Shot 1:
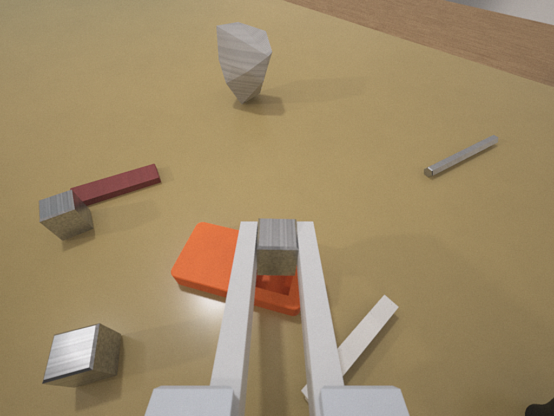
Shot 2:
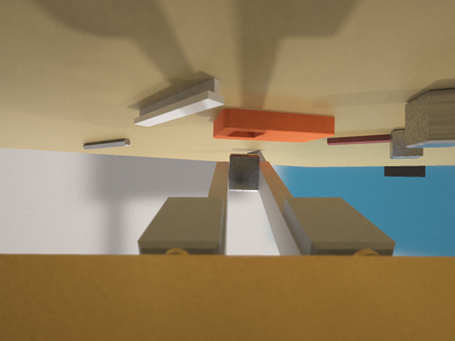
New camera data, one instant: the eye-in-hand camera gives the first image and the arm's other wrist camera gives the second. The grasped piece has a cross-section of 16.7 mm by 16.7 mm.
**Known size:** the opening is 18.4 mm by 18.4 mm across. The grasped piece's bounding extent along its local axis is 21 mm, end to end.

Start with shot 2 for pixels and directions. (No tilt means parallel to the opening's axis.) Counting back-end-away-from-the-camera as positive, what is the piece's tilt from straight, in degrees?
7 degrees
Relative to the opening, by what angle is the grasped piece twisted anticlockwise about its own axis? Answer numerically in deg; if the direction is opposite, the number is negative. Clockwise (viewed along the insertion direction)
+15
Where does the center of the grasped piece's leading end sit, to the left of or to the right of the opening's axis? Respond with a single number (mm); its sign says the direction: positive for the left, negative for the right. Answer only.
+0.7
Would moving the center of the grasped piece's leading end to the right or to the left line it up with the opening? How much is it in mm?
Right, 0.7 mm
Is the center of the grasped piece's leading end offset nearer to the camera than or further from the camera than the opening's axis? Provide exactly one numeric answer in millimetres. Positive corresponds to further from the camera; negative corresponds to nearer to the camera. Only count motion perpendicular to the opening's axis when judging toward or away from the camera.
+1.2
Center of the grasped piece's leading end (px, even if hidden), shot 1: (276, 260)
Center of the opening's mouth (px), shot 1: (274, 273)
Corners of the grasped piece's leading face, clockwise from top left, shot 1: (260, 247), (291, 248), (292, 274), (259, 274)
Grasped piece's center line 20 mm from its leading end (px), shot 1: (277, 233)
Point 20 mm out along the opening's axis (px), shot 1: (274, 254)
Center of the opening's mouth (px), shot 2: (245, 134)
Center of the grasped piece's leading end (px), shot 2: (243, 154)
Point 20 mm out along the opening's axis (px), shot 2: (244, 168)
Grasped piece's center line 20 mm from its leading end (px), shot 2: (242, 187)
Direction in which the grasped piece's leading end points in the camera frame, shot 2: [0.03, -0.99, -0.12]
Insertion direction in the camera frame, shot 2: [0.01, -1.00, 0.01]
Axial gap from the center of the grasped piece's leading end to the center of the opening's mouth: 11.3 mm
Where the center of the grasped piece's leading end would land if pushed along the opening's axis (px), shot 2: (244, 135)
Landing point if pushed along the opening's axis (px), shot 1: (275, 271)
